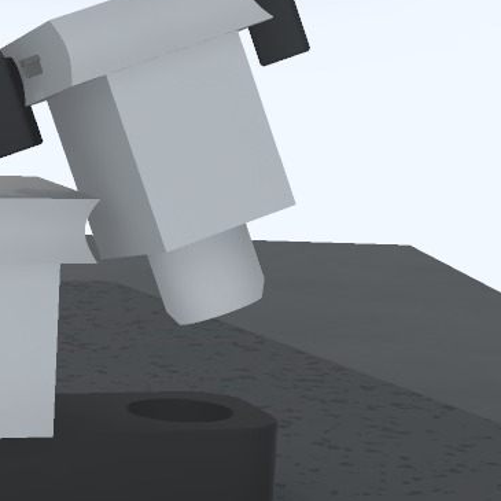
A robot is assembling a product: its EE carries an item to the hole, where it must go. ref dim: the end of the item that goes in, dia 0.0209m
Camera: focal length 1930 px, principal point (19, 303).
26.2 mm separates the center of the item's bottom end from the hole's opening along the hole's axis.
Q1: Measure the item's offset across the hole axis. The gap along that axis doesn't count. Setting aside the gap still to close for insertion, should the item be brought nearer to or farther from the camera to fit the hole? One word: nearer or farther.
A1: farther
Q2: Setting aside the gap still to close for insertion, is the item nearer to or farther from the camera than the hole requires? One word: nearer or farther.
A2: nearer
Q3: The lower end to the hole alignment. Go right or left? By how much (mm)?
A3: Left, 7.3 mm
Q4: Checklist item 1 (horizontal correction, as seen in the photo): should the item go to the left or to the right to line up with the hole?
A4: Left
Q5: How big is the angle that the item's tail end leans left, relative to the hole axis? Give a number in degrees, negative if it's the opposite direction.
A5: +22
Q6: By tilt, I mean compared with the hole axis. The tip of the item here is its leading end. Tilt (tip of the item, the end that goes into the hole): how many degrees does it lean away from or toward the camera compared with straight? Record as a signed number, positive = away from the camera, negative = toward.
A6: -2°
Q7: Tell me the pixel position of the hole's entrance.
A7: (180, 410)
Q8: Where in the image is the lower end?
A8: (220, 310)
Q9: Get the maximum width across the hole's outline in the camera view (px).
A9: 110 px
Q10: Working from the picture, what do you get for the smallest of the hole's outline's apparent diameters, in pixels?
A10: 23 px
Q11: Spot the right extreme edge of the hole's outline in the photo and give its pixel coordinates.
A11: (234, 413)
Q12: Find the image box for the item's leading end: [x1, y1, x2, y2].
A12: [179, 295, 261, 324]
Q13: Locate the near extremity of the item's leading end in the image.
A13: (219, 315)
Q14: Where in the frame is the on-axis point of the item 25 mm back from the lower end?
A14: (180, 193)
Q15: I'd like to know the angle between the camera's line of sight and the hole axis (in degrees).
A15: 78°
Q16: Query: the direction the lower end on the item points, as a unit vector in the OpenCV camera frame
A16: [0.33, 0.94, 0.07]
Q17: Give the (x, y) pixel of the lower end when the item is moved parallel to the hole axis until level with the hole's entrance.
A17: (213, 436)
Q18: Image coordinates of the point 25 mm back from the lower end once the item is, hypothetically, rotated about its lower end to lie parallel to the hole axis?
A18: (227, 187)
